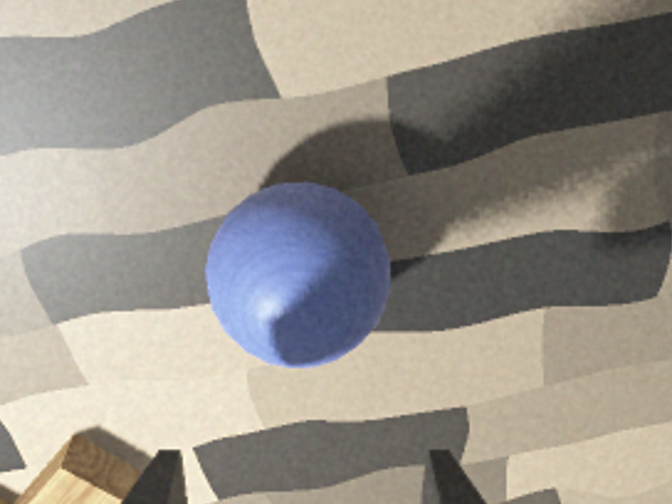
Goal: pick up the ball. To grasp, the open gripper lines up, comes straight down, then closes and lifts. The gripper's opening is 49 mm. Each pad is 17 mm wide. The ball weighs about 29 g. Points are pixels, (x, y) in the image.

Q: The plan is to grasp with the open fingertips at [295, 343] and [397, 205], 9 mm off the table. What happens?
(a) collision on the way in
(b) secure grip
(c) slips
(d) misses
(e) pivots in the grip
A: b
